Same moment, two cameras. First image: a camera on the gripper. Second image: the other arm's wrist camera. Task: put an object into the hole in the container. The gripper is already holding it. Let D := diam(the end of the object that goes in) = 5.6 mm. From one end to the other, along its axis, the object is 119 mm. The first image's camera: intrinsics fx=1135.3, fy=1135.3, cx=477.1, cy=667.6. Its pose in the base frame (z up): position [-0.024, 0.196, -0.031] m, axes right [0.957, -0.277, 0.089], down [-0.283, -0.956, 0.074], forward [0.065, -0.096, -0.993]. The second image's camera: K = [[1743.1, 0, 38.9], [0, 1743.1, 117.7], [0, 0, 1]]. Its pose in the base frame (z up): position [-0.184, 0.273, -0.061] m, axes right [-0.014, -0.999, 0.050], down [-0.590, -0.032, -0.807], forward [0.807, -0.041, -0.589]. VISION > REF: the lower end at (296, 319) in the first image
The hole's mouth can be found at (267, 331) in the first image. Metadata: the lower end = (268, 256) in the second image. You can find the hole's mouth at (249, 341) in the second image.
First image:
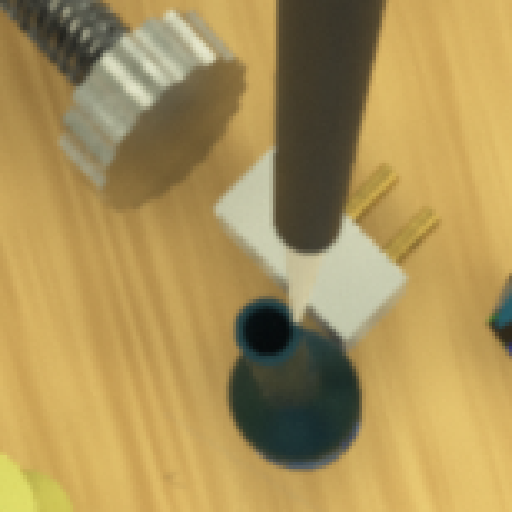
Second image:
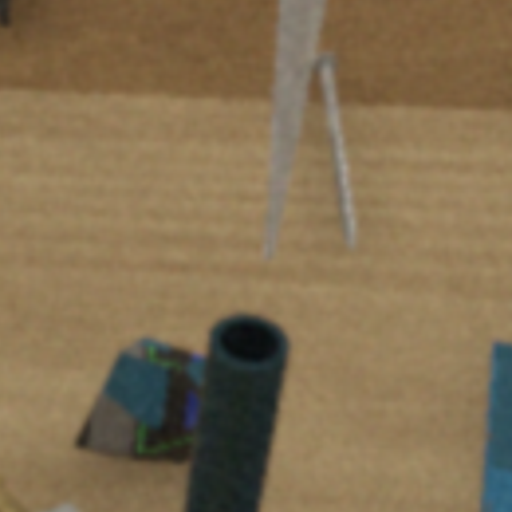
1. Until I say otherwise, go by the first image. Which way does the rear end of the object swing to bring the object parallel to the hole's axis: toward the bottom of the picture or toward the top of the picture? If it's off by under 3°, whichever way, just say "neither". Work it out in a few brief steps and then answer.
Lower end at (296, 319)
50 mm back along its center line: (310, 188)
If it were straight, that would be at (261, 203)
The difference has a component of 17.4 px toward the top of the picture
At about 10.34 px/mm, that's 17.4 / 10.34 = 1.7 mm
Its rear end leans asin(1.7 / 50) = 2° that way, so its lower end points toward the bottom of the picture
Answer: neither

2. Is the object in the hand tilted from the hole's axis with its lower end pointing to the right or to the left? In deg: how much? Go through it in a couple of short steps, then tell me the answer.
Lower end at (296, 319)
50 mm back along its center line: (310, 188)
If it were straight, that would be at (261, 203)
The difference has a component of 49.1 px to the right
At about 10.17 px/mm, that's 49.1 / 10.17 = 4.8 mm
Its rear end leans asin(4.8 / 50) = 6° that way, so its lower end points to the left
Answer: Left, 6°

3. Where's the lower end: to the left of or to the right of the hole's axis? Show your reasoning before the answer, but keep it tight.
Lower end at (296, 319), hole at (267, 331)
Gap along the axis ≈ 9.7 mm
Pushed straight in, it lands at (301, 334)
Its miss has a component of 33.6 px to the right
Scale that way ≈ 6.69 px/mm
Offset = 33.6 / 6.69 = 5.0 mm
Answer: Right
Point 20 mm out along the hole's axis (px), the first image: (253, 298)
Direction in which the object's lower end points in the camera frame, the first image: [-0.18, -0.04, 0.98]
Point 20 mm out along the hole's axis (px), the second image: (270, 215)
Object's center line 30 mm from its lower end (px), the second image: (297, 37)
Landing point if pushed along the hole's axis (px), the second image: (258, 315)

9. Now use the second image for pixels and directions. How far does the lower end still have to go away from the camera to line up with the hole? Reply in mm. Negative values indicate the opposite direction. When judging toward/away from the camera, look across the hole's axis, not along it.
-5.0
